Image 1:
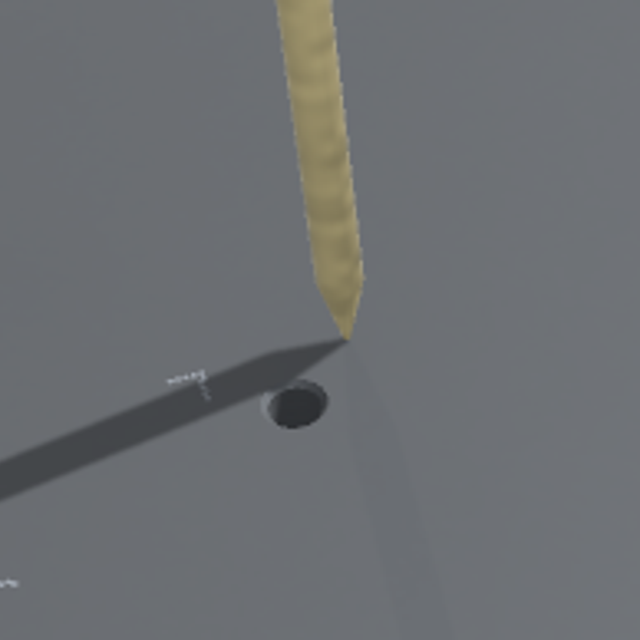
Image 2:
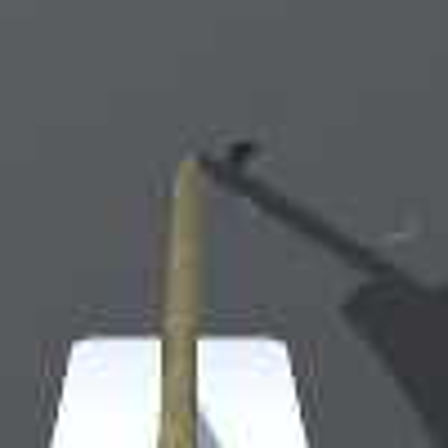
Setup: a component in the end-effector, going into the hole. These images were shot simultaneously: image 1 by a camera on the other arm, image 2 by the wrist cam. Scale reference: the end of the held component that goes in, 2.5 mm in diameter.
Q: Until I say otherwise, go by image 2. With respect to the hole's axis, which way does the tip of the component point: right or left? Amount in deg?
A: right, 2 degrees

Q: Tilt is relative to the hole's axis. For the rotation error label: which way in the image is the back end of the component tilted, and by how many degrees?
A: Left, 2°

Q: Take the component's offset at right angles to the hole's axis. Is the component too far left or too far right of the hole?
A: left

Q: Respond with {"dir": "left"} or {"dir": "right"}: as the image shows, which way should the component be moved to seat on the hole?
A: {"dir": "right"}

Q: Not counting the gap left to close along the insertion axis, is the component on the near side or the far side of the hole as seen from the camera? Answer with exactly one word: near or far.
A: near
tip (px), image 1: (347, 337)
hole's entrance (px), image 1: (294, 403)
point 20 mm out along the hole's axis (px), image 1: (236, 76)
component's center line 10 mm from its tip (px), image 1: (326, 177)
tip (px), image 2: (191, 153)
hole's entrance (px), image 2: (245, 156)
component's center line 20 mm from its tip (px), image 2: (184, 290)
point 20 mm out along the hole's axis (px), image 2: (257, 292)
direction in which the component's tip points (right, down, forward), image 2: [0.04, -0.51, 0.86]
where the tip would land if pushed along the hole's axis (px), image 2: (191, 152)
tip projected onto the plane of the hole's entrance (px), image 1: (347, 339)

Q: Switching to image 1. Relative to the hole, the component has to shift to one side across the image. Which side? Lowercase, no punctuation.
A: left

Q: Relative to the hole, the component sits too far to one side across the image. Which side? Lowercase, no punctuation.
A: right
